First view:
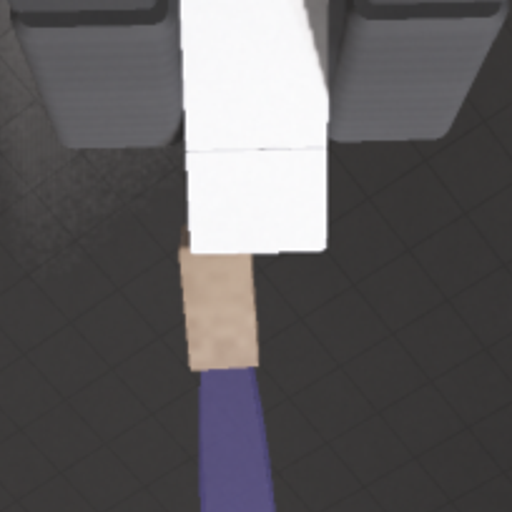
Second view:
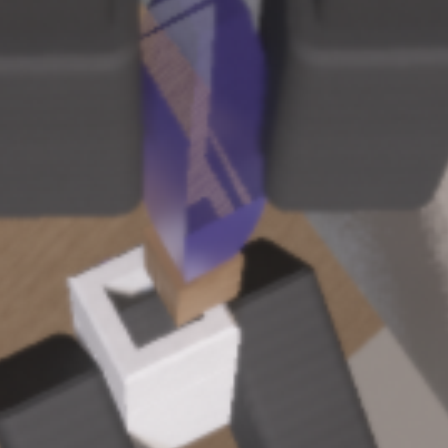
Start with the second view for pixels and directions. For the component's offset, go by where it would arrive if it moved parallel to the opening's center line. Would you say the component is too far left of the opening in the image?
No
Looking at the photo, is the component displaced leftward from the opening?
No
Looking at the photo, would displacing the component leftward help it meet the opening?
Yes
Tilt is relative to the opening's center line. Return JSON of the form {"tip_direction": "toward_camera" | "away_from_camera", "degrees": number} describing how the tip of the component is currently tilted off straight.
{"tip_direction": "away_from_camera", "degrees": 6}
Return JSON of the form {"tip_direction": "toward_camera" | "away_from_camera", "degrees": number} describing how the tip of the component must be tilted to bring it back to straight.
{"tip_direction": "toward_camera", "degrees": 6}
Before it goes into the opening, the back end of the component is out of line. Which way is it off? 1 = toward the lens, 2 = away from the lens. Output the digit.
1
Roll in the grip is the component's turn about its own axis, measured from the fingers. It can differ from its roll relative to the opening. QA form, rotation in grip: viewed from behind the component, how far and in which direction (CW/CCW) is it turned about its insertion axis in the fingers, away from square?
27° CCW
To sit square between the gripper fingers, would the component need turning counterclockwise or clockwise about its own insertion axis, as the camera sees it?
Clockwise
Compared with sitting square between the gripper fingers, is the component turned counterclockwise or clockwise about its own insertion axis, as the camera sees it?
Counterclockwise
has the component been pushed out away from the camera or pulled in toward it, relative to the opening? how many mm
pushed out away from the camera, 1.4 mm
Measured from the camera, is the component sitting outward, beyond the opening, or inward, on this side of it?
Outward
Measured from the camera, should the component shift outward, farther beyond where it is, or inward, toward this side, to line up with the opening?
Inward
